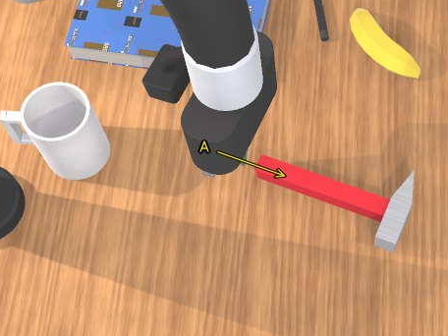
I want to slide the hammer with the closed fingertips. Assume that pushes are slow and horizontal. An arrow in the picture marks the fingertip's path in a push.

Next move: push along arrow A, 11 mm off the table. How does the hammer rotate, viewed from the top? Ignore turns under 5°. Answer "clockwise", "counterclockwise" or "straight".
straight
